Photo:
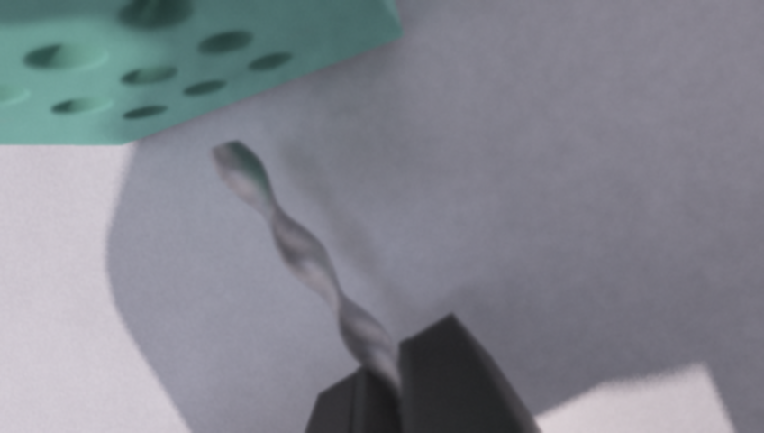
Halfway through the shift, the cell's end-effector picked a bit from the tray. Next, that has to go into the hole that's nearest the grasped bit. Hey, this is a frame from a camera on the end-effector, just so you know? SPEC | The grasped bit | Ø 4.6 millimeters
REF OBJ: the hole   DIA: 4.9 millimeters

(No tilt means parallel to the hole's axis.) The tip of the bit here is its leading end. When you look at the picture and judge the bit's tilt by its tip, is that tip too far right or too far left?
The tip is too far left.
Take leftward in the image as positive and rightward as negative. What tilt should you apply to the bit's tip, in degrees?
-17°
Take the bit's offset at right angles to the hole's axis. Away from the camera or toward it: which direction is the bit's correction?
Away from the camera.
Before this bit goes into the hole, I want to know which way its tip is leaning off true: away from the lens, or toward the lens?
Away from the lens
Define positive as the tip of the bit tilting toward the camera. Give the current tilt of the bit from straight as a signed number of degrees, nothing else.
-10
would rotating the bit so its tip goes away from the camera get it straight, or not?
no
